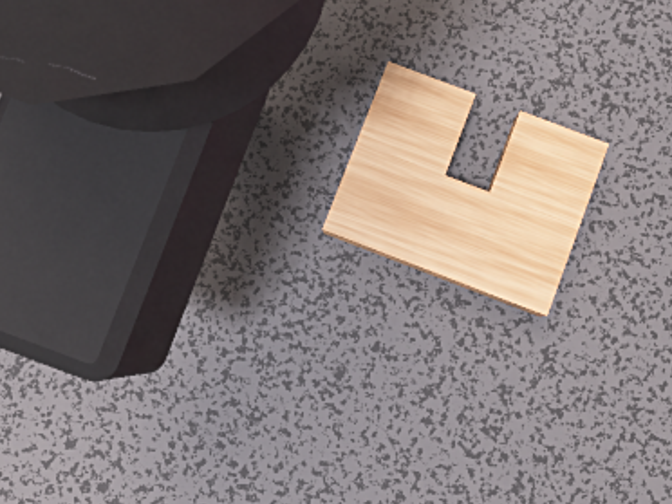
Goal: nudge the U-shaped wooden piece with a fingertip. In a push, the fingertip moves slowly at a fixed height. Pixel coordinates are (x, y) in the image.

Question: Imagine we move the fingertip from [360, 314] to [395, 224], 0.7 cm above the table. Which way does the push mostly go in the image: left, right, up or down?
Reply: up

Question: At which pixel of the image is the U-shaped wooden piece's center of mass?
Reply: [462, 194]

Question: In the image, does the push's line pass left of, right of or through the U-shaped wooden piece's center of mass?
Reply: Left of it

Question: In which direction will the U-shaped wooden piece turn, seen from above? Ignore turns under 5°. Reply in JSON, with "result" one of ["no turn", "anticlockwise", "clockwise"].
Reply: {"result": "clockwise"}
